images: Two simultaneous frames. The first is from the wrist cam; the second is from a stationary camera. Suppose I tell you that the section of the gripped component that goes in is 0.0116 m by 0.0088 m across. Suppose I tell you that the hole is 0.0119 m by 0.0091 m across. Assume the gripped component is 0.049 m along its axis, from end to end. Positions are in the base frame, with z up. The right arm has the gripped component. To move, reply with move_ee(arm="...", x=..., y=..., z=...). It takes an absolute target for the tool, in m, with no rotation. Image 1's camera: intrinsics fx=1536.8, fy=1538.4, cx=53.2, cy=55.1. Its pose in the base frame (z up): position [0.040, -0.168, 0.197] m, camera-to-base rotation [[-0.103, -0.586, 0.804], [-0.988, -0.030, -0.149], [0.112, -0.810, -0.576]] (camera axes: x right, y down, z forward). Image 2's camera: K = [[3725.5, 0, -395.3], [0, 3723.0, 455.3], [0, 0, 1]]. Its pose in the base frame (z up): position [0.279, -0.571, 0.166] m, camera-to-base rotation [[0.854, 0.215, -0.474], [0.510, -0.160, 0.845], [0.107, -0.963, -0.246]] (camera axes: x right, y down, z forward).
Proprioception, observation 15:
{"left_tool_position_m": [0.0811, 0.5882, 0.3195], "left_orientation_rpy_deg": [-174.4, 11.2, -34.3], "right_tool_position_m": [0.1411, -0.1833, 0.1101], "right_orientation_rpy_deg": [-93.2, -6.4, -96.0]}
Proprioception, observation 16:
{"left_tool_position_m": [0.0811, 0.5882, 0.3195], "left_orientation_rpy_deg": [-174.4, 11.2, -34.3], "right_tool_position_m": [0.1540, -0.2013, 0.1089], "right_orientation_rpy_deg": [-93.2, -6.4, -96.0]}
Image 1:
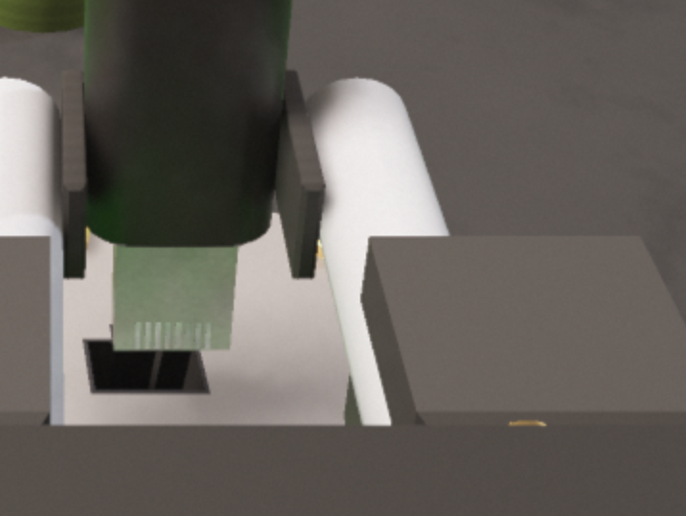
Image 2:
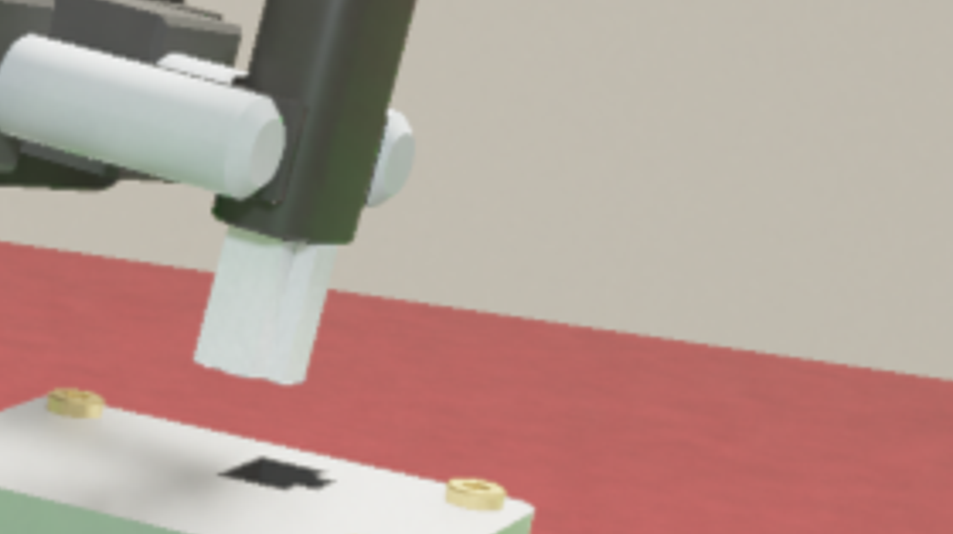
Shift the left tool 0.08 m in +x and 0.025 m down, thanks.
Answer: move_ee(arm="left", x=0.1611, y=0.5882, z=0.2945)
